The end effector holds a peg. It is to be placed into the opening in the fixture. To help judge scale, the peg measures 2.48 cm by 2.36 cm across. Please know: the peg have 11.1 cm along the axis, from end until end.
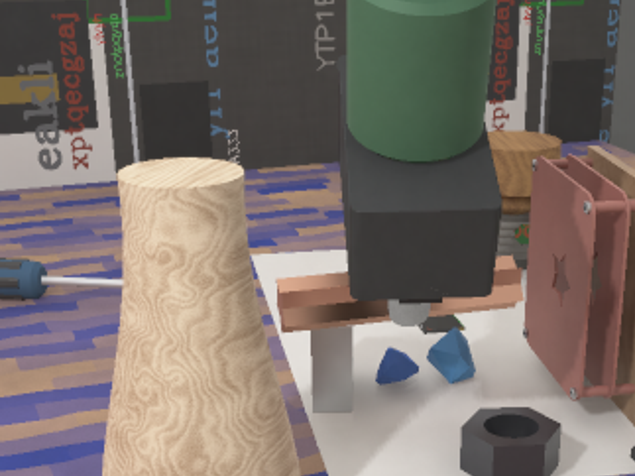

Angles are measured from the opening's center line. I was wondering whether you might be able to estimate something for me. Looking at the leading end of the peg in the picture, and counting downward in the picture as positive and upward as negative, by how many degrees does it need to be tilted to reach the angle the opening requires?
+3°
